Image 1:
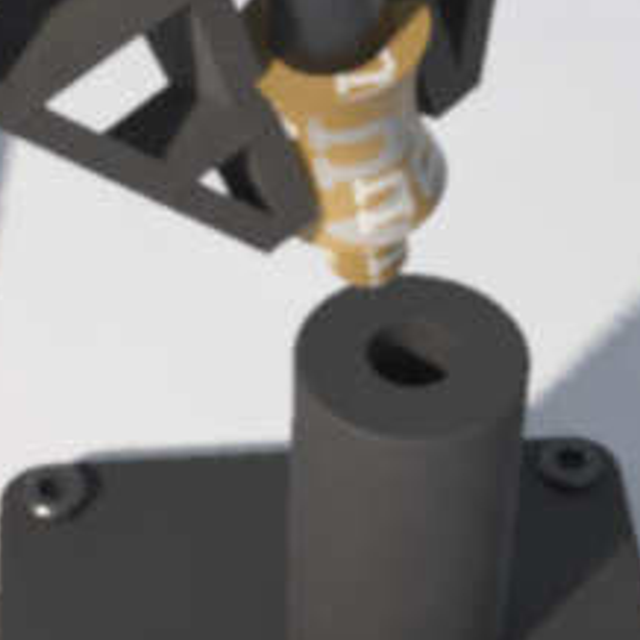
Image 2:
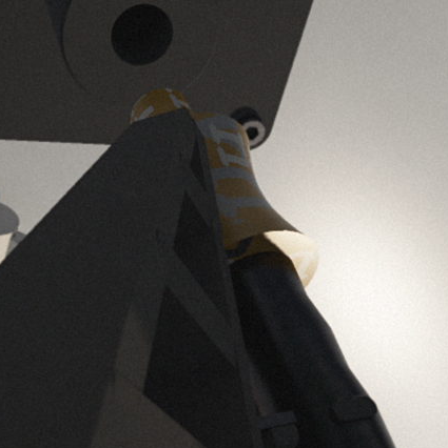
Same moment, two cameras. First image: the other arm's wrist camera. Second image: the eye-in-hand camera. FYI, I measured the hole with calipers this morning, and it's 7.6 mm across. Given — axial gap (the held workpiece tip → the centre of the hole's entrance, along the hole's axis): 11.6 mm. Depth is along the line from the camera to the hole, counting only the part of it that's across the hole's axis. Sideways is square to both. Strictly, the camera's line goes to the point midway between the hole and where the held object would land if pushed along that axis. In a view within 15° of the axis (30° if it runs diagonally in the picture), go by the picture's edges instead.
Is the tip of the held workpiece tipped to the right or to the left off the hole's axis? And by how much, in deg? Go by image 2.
1 degree left
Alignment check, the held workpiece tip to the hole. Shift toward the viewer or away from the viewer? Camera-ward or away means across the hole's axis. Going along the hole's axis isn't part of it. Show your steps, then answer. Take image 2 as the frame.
Image 2: tip at [157, 111], hole at [141, 35]
Image 1: tip at [368, 254], hole at [412, 353]
Let g be the gap along the axis, d the offset away from image 2's camera, and s the offset to the right in image 2
s ≈ -2.3 mm
In image 2 it looks 8.1 mm out along the axis: 0.44 g + 0.9 d + 0.02 s = 8.1
In image 1 it looks 7.6 mm out along the axis: 0.7 g - 0.5 d - 0.52 s = 7.6
Solving: g = 11.6 mm, d = 3.4 mm
So: Toward
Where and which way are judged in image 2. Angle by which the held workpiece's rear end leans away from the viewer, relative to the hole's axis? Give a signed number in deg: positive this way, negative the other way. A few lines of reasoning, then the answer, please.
Tip at [157, 111]
30 mm back along its center line: [265, 317]
If it were straight, that would be at [239, 284]
The difference has a component of 46.5 px away from the viewer
At about 7.78 px/mm, that's 46.5 / 7.78 = 6.0 mm
Its rear end leans asin(6.0 / 30) = 12° that way, so its tip points toward the viewer
So: 12
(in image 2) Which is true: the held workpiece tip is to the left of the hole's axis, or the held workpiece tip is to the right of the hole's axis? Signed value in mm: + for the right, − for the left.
-2.3
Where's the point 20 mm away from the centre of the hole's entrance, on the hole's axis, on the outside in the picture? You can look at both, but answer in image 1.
[424, 172]
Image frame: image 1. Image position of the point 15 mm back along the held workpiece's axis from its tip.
[347, 131]
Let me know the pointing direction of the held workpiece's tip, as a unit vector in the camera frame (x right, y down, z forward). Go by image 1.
[0.08, 0.66, 0.75]
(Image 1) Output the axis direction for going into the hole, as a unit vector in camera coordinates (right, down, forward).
[-0.06, 0.77, 0.64]
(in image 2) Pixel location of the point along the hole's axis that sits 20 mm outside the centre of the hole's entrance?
[183, 116]
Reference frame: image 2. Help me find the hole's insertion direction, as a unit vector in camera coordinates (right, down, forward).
[-0.21, -0.65, 0.73]
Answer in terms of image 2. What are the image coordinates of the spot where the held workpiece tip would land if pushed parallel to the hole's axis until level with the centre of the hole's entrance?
[136, 66]
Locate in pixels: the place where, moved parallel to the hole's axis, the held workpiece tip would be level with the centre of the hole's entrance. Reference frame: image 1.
[363, 356]
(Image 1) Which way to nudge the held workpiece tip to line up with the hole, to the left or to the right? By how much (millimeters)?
4.0 mm right
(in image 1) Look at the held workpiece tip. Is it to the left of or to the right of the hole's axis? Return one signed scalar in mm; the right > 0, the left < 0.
-4.0
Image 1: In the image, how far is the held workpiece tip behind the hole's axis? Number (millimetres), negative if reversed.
-0.6
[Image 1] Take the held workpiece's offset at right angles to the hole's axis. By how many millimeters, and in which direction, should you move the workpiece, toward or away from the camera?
0.6 mm away from the camera
